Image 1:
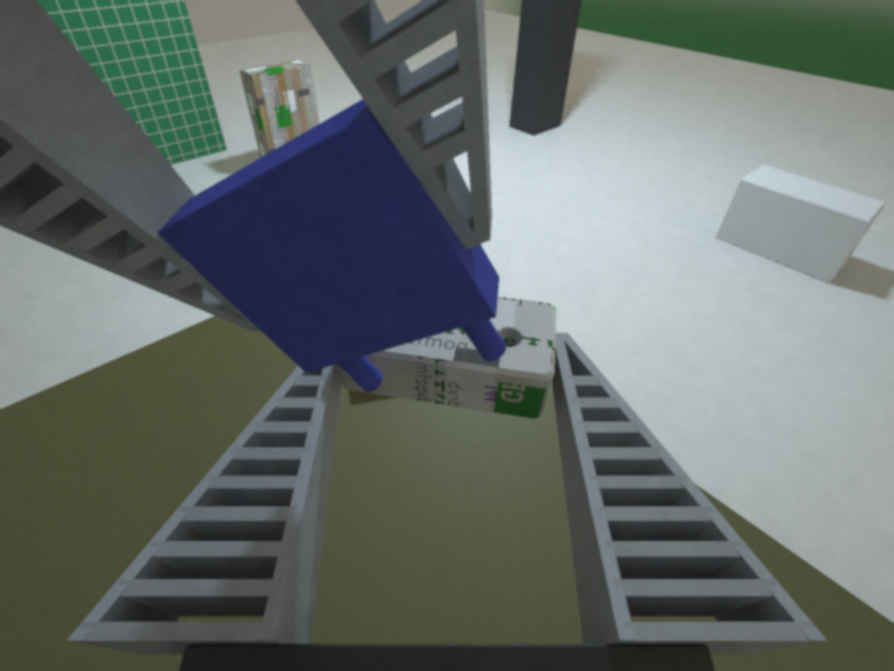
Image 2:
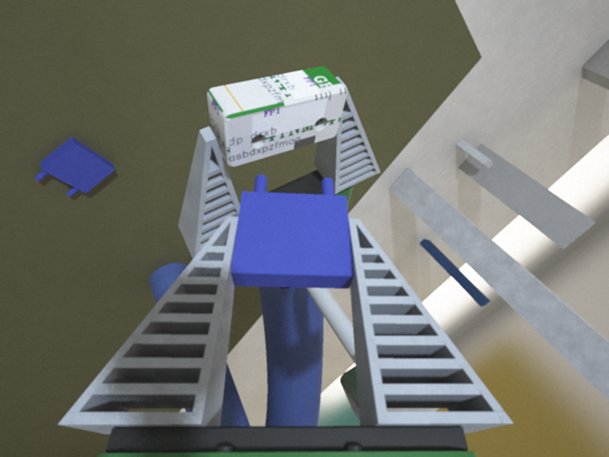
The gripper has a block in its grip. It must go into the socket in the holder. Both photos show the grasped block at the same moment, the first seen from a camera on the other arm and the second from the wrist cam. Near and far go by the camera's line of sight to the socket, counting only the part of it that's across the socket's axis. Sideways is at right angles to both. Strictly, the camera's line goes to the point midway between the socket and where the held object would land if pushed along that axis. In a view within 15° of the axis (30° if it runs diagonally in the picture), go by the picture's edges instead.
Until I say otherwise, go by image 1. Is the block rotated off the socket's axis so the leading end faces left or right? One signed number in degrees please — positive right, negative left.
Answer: 29
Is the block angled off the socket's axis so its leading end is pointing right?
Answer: yes
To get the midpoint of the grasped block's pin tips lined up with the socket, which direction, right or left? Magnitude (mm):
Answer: 4.6 mm right
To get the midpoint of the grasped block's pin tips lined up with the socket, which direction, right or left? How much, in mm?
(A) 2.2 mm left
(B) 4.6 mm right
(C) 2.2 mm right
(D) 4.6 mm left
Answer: B
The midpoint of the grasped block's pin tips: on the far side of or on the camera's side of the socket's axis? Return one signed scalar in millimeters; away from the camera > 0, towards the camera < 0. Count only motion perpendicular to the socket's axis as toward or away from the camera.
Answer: -20.8
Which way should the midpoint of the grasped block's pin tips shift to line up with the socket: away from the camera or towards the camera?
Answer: away
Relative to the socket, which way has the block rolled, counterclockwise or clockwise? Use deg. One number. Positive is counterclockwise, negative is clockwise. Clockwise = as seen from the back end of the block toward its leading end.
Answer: 3
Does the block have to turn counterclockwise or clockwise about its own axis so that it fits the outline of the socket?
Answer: clockwise
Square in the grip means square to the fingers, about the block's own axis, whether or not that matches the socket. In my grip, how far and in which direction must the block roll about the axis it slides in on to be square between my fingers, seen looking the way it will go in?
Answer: 2° counterclockwise
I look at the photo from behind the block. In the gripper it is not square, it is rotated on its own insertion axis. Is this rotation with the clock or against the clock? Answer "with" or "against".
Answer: with
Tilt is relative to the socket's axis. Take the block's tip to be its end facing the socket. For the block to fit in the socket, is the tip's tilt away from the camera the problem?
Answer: No
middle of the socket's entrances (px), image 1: (449, 328)
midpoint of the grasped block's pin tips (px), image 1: (431, 369)
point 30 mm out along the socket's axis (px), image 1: (452, 239)
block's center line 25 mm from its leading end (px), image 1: (368, 292)
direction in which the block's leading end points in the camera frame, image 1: [0.48, 0.66, 0.58]
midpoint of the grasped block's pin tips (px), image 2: (294, 179)
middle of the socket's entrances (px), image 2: (290, 132)
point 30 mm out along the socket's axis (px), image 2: (326, 177)
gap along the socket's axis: 9.3 mm
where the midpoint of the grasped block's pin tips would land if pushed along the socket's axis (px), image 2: (285, 166)
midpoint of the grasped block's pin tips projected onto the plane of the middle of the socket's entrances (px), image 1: (431, 392)
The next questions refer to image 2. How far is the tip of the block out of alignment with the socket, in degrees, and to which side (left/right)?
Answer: 25 degrees, right
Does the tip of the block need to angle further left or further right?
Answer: Further left
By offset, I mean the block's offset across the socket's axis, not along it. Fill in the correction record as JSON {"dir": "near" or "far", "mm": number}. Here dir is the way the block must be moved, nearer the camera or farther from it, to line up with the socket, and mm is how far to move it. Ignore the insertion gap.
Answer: {"dir": "near", "mm": 17.7}
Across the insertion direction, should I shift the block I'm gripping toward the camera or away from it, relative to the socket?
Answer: I should shift it toward the camera.
